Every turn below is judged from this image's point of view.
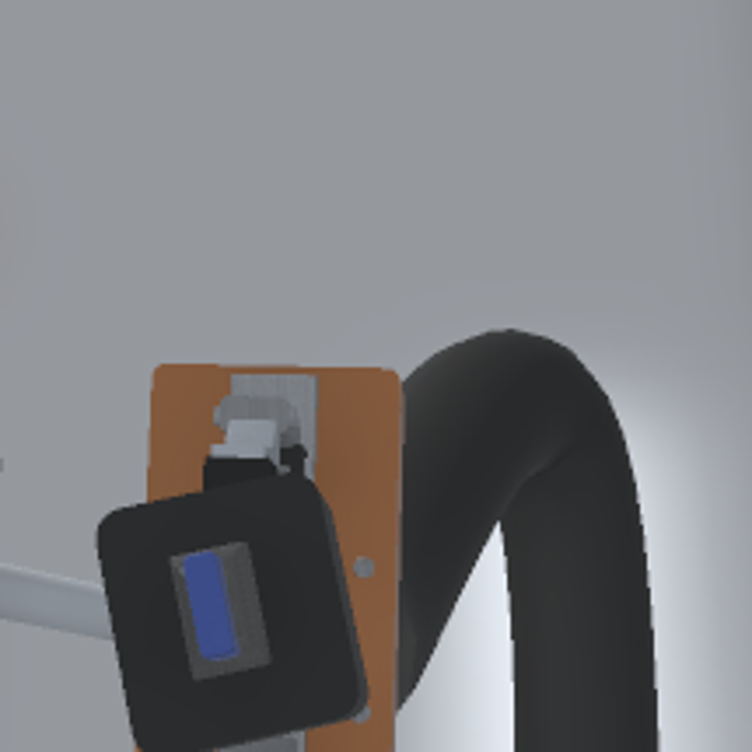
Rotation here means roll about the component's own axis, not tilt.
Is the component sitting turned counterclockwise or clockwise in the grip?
Counterclockwise
